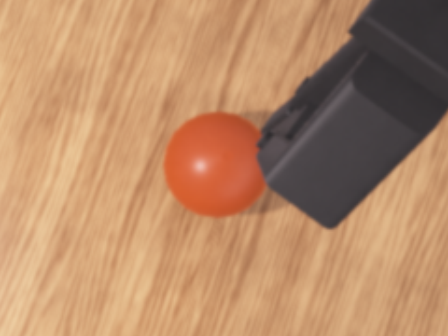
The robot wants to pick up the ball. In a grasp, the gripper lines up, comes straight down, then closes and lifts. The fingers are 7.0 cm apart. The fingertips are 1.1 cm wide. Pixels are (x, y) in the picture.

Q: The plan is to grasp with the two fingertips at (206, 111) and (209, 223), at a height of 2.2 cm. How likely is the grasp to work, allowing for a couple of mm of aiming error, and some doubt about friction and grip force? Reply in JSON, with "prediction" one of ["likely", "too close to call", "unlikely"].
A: {"prediction": "likely"}
